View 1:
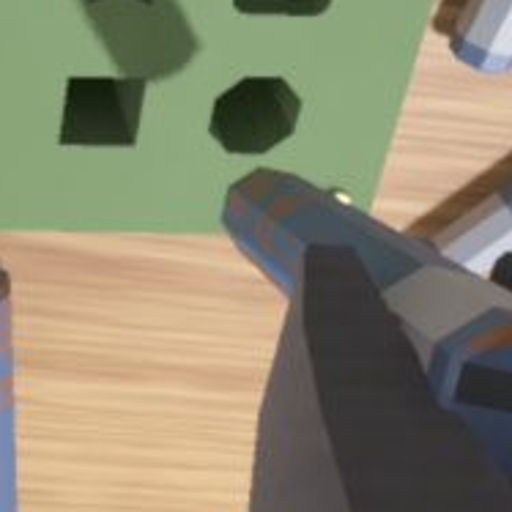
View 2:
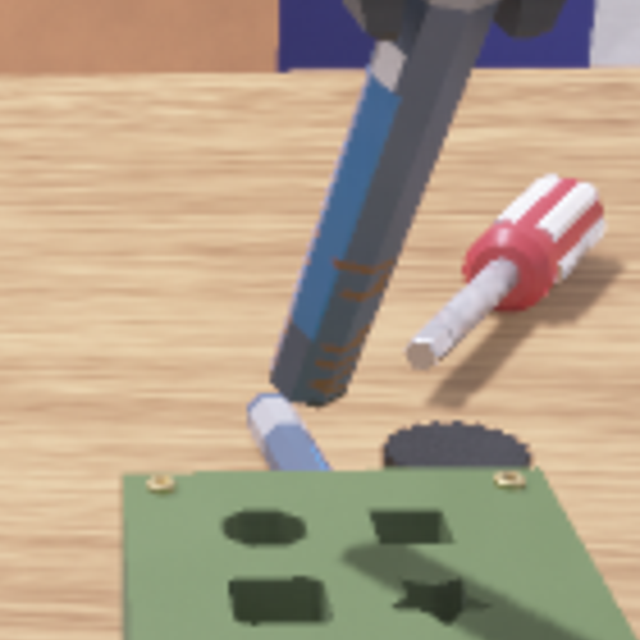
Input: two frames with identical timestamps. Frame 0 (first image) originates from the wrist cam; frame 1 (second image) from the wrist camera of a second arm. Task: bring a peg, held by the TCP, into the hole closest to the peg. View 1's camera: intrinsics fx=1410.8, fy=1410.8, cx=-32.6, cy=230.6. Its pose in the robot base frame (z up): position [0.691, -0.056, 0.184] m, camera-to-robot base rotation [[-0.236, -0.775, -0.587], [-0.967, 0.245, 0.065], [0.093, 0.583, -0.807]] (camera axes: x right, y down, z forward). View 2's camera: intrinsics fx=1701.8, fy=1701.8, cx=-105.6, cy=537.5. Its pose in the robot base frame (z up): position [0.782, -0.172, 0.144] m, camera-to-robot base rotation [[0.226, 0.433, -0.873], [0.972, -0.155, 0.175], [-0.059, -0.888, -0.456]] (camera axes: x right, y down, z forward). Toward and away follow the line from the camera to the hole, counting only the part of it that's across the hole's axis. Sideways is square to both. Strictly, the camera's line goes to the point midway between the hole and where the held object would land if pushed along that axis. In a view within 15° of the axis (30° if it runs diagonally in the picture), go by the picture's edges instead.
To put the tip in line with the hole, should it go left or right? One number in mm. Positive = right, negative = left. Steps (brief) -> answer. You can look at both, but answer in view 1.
Tip at [265, 212], hole at [254, 116]
Gap along the axis ≈ 21.7 mm
Pushed straight in, it lands at [219, 112]
Its miss has a component of 29.9 px left
Scale that way ≈ 8.22 px/mm
Offset = 29.9 / 8.22 = 3.6 mm
So: +3.6
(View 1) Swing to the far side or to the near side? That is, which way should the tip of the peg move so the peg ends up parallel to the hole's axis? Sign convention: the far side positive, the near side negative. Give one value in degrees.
-27
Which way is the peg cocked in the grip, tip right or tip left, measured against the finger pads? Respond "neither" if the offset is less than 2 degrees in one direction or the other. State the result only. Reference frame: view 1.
right
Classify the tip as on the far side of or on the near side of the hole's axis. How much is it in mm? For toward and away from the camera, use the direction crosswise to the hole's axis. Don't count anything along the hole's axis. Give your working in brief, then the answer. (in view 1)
View 1: tip at [265, 212], hole at [254, 116]
View 2: tip at [307, 380], hole at [264, 528]
Let g be the gap along the axis, d the offset away from view 1's camera, and s the offset to the right in view 1
s ≈ -3.6 mm
In view 1 it looks 10.2 mm out along the axis: 0.58 g + 0.82 d + 0.01 s = 10.2
In view 2 it looks 19.3 mm out along the axis: 0.89 g + 0.35 d - 0.28 s = 19.3
Solving: g = 21.7 mm, d = -2.8 mm
So: 2.8 mm to the near side
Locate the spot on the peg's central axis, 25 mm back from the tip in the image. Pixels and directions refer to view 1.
[316, 250]
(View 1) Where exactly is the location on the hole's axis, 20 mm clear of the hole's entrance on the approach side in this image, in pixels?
[300, 207]
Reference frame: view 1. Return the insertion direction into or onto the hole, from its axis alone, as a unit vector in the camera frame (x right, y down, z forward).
[-0.09, -0.58, 0.81]
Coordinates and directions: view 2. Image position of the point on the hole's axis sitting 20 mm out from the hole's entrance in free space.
[270, 391]
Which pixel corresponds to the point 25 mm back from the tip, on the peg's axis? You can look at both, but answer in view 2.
[357, 240]
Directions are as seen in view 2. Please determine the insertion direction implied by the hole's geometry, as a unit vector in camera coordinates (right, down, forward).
[0.06, 0.89, 0.46]
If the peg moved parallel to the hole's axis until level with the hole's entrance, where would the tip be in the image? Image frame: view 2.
[298, 529]
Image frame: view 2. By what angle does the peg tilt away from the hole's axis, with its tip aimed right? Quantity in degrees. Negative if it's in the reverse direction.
-11
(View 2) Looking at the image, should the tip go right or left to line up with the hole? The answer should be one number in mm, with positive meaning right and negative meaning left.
-4.6
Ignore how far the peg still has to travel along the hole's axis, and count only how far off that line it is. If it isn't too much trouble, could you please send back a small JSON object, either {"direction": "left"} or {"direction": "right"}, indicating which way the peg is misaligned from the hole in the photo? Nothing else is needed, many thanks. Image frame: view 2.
{"direction": "right"}
